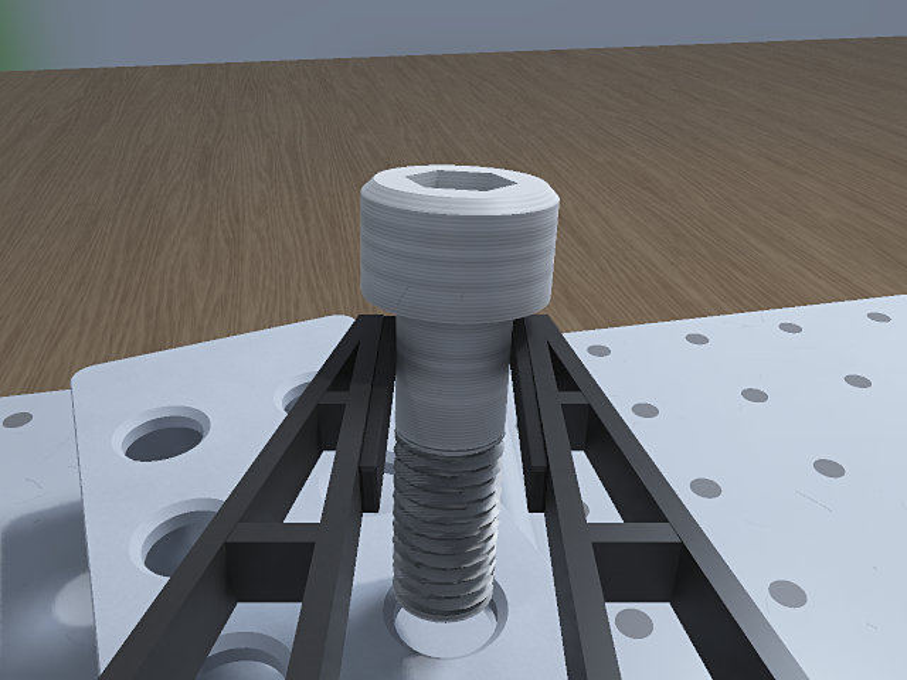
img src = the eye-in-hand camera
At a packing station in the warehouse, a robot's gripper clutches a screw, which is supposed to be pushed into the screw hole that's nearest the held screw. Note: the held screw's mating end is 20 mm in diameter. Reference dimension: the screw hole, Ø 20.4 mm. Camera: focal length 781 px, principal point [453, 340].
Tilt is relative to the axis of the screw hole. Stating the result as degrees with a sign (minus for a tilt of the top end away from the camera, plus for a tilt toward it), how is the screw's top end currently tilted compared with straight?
-7°

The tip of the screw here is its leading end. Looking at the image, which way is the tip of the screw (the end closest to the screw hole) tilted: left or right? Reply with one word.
left

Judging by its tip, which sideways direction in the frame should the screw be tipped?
Right

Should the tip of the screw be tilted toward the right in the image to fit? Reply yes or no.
yes

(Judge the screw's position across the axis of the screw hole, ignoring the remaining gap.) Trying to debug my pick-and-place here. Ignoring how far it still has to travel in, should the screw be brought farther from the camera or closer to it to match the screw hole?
Closer

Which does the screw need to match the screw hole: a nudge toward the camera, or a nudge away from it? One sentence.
It needs a nudge toward the camera.

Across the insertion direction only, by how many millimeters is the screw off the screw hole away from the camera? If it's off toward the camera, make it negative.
+0.7 mm
